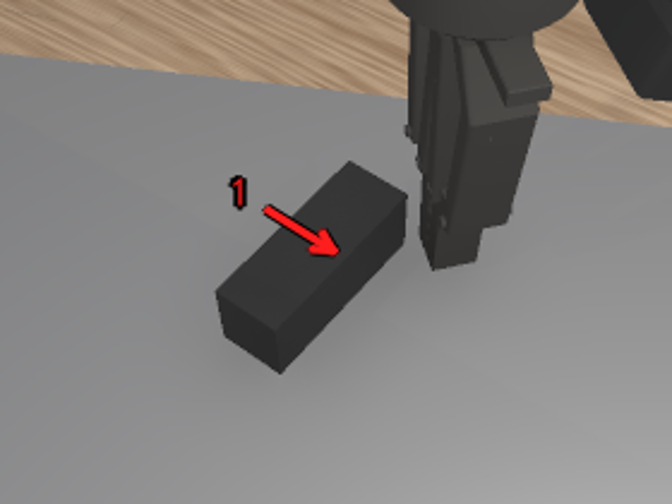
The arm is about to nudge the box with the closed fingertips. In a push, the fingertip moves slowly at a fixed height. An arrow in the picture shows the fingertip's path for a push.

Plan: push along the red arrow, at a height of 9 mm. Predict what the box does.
It slides, and turns clockwise by about 30° (seen from above).
